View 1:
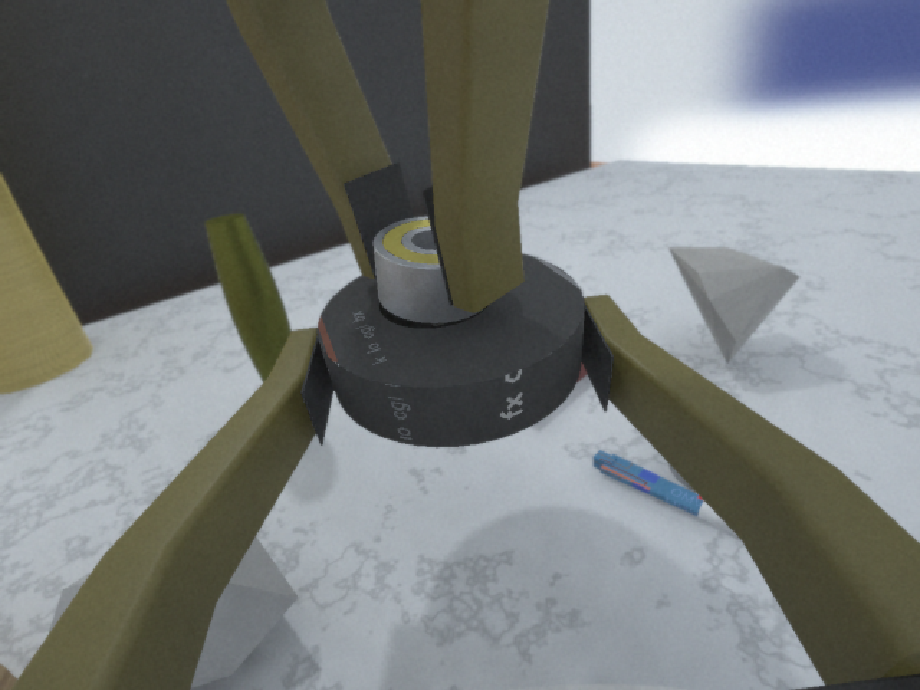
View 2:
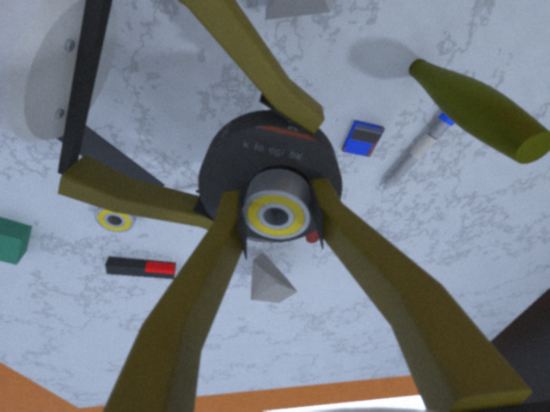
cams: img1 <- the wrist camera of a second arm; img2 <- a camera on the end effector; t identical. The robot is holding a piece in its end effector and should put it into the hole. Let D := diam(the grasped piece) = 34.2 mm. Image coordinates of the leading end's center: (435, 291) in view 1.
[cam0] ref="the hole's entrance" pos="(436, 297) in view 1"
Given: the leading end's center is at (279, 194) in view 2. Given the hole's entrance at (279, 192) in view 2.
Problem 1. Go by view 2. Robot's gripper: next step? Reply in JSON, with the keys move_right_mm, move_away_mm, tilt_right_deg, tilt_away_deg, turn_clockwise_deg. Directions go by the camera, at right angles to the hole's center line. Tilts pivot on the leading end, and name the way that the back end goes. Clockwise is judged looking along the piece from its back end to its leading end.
{"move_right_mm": 0.1, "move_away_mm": 0.0, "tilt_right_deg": 6, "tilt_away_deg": -4, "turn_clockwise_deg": 0}
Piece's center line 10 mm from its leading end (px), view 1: (434, 261)
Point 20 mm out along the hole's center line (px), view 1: (427, 235)
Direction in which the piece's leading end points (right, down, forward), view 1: [-0.01, 0.80, 0.60]
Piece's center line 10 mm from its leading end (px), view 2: (277, 207)
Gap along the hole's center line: 0.22 cm
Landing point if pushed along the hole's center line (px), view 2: (279, 192)
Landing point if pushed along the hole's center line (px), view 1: (436, 297)
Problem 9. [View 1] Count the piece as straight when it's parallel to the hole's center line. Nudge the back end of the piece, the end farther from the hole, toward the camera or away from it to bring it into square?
Away from it
